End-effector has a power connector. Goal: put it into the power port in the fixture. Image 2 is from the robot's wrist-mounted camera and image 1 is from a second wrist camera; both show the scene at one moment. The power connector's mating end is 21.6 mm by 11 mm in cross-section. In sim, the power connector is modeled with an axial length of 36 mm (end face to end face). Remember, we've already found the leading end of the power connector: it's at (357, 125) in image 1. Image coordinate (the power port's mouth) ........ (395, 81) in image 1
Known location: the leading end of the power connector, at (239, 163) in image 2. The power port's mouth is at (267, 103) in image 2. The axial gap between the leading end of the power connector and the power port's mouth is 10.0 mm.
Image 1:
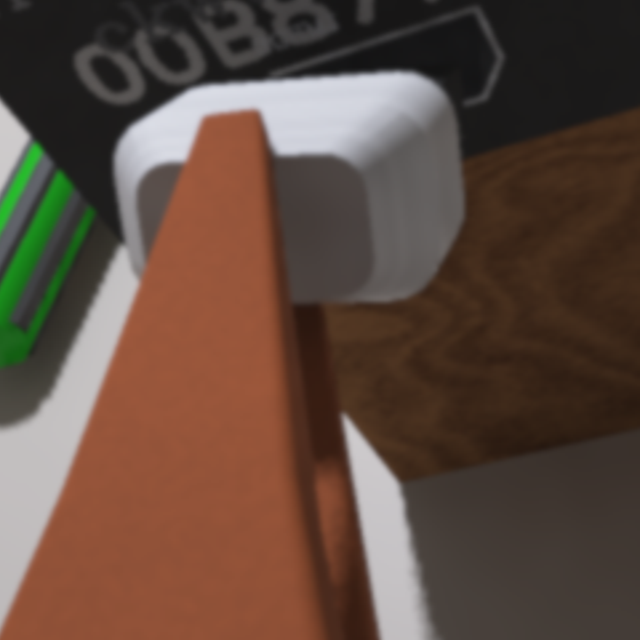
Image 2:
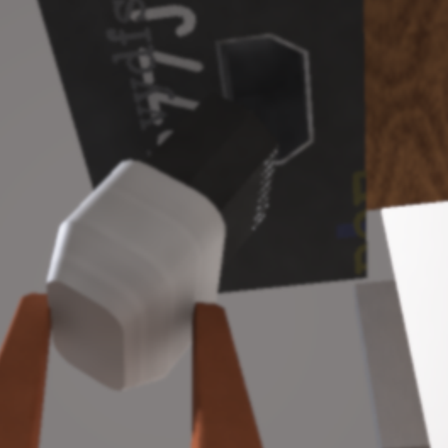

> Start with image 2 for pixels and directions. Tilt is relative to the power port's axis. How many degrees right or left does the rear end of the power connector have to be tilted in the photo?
34° right.
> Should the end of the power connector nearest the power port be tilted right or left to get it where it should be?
left
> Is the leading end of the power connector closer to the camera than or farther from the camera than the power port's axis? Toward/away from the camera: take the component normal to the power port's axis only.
Farther
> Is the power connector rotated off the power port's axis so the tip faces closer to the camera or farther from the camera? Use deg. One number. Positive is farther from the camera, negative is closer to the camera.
-1
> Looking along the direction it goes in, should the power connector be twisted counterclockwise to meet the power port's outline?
Yes.
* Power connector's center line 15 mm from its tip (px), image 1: (320, 162)
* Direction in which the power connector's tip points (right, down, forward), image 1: [0.23, -0.29, 0.93]
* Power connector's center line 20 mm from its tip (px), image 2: (159, 254)
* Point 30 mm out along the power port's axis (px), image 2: (281, 249)
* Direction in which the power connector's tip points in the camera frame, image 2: [0.56, -0.68, 0.48]
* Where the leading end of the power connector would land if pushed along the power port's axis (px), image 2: (236, 119)
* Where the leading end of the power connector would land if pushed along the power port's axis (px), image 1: (357, 56)
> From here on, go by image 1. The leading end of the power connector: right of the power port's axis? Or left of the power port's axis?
Left
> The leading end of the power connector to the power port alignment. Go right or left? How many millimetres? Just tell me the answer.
4 mm right
